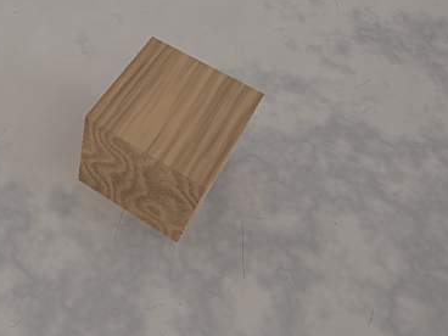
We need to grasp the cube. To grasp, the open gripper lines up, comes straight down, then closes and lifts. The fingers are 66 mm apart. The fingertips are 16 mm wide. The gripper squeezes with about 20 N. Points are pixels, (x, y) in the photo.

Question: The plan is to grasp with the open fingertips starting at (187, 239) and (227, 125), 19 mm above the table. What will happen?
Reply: It's held firmly, and lifts cleanly.
